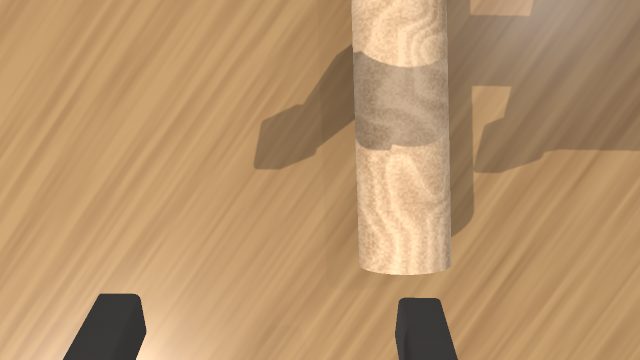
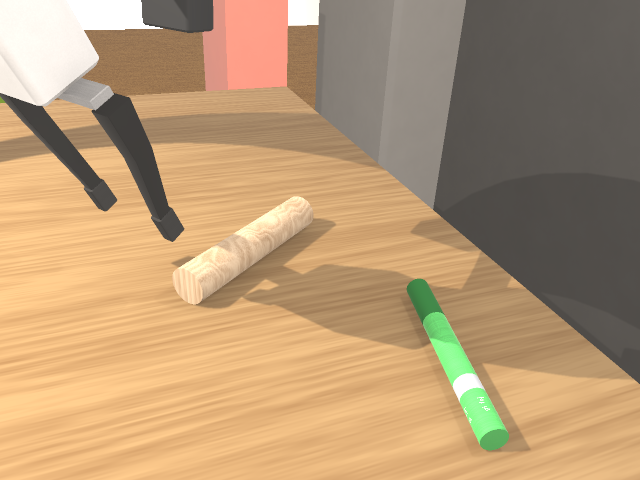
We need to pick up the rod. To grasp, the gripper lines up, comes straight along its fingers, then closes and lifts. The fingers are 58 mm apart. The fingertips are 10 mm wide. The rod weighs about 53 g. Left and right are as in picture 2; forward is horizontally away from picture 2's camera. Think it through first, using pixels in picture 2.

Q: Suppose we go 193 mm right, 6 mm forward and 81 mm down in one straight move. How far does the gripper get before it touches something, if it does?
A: Path of the gripper's tip: [139, 218] to [405, 317]
Height above the table: 56 mm to -25 mm
After 76 mm, a finger hits the rod at [209, 249].
Answer: About 76 mm
